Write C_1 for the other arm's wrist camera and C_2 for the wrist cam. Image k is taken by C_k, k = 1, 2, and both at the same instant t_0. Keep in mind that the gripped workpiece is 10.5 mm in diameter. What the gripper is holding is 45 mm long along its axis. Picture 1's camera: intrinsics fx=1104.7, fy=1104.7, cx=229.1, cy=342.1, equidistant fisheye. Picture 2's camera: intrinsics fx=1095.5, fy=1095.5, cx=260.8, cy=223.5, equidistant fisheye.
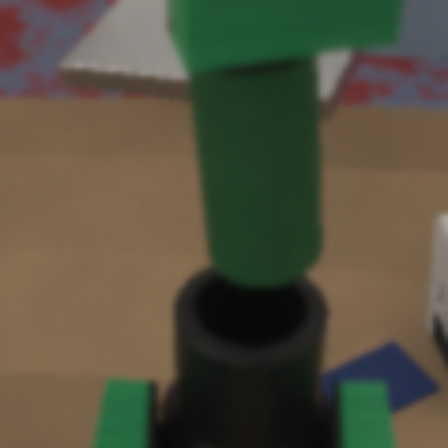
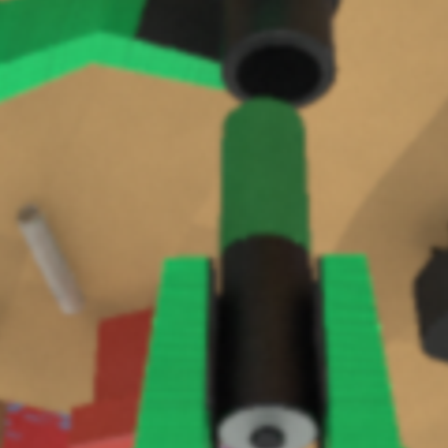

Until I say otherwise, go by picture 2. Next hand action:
Swing the gripped workpiece's rear end 5° further from the camera, pivoting on its tip. Move the gripped workpiece 2.1 mm to the right. Then push it straight in.
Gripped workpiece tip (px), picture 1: (265, 249)
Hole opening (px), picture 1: (251, 306)
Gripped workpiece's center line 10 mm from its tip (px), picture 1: (259, 162)
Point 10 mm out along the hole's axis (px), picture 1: (254, 226)
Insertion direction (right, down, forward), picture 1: [-0.02, 0.71, 0.70]
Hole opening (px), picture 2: (278, 75)
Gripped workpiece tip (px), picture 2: (263, 128)
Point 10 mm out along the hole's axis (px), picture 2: (280, 132)
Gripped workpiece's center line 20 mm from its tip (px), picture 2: (265, 249)
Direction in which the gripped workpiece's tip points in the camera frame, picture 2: [-0.01, -0.74, 0.67]
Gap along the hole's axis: 8.8 mm
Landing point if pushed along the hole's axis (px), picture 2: (262, 77)
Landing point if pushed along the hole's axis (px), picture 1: (261, 319)
